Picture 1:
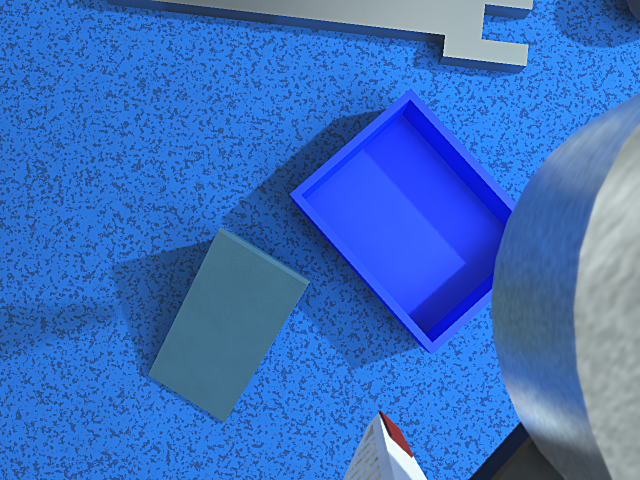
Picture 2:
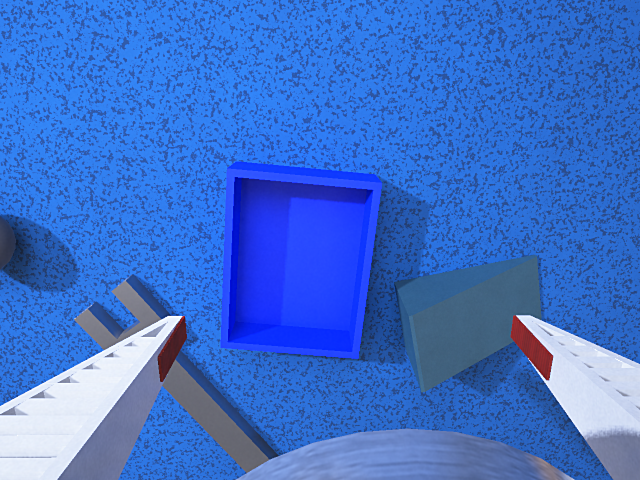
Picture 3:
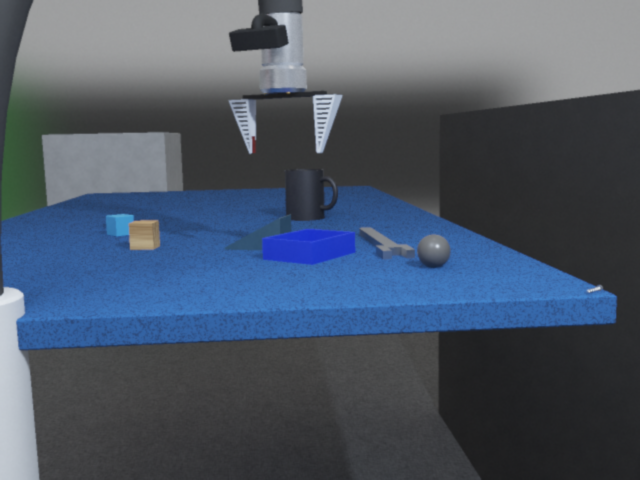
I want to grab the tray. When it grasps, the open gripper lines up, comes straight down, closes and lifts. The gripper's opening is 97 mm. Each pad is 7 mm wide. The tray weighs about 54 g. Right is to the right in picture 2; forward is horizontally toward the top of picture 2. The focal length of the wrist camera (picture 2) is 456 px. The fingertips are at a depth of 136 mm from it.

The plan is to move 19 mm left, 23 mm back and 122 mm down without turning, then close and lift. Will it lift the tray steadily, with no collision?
Yes.

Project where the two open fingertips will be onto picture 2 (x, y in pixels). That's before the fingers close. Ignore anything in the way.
(214, 261) and (384, 261)
